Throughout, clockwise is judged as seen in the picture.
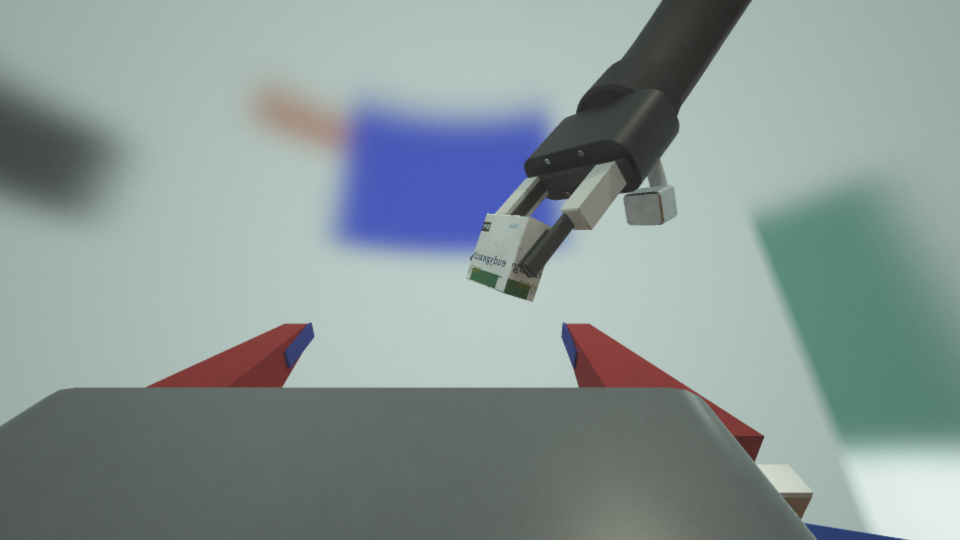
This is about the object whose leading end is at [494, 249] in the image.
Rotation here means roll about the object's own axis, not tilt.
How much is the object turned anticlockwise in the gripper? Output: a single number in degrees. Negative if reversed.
-5
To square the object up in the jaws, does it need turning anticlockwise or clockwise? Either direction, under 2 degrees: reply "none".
anticlockwise
